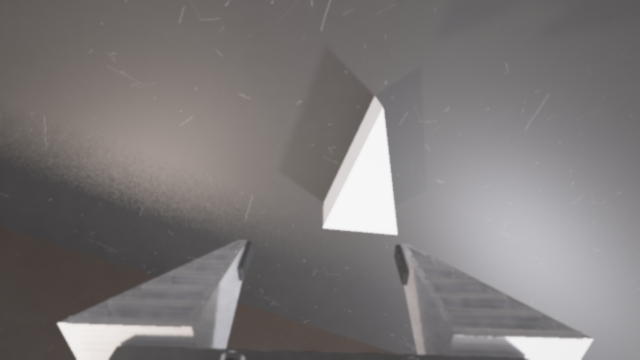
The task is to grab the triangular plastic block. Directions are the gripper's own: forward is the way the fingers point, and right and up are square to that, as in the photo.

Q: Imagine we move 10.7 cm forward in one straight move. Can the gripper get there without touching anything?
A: No

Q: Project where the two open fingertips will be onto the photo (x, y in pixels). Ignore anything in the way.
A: [288, 144] and [363, 145]

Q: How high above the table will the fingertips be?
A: 1.0 cm

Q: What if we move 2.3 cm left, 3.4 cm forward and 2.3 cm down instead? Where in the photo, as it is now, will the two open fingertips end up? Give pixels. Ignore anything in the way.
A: [225, 238] and [327, 241]

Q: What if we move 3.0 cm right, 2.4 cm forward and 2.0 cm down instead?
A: [333, 248] and [444, 251]
